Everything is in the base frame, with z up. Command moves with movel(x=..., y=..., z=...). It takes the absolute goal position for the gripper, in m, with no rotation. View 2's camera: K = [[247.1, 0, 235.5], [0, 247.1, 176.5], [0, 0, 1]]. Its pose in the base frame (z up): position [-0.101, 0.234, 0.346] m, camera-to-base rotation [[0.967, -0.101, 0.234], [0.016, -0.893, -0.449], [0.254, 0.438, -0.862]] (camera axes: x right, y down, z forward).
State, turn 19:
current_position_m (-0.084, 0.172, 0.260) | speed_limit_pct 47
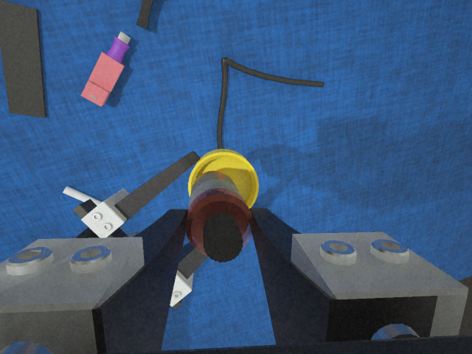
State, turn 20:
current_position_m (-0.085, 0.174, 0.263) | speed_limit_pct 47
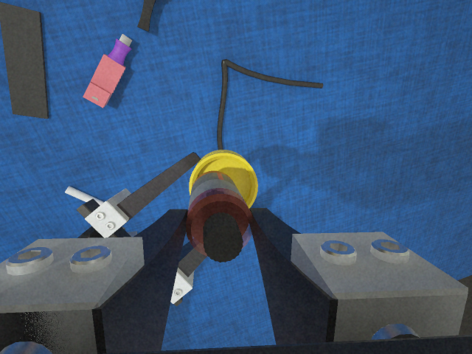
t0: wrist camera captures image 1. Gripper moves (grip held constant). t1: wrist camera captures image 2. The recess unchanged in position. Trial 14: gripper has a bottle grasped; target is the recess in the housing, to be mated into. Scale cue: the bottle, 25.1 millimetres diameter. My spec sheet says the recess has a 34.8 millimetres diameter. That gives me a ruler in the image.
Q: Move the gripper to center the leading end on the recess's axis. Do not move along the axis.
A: movel(x=-0.079, y=0.174, z=0.264)

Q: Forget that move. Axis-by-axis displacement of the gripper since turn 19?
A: (-0.001, 0.002, 0.003)
